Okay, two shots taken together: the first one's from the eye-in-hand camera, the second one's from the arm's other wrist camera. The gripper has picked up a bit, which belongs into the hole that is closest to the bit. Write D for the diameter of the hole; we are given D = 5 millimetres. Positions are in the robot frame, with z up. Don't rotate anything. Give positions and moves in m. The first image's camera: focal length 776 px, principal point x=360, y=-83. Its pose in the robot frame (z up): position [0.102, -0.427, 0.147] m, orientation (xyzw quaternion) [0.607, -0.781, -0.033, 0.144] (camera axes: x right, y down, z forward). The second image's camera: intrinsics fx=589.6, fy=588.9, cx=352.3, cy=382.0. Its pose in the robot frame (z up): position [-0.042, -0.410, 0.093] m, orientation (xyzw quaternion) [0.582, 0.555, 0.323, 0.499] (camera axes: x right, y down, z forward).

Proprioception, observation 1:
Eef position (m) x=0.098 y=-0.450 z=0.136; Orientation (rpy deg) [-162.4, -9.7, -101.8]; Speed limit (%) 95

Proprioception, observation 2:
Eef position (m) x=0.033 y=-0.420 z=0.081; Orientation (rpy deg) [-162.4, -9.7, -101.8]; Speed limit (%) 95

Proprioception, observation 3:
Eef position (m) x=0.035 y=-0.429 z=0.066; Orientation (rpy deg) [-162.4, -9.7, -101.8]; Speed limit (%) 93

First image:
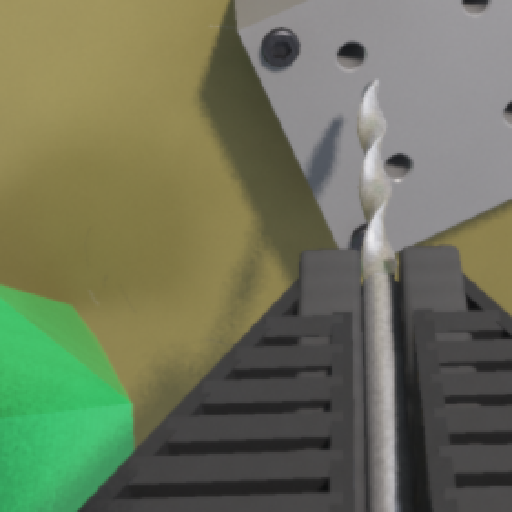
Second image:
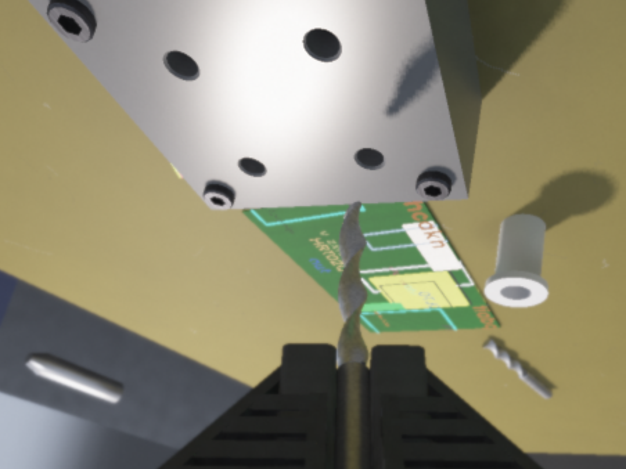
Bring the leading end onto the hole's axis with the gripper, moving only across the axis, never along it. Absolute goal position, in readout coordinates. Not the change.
x=0.036 y=-0.428 z=0.066
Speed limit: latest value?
93%
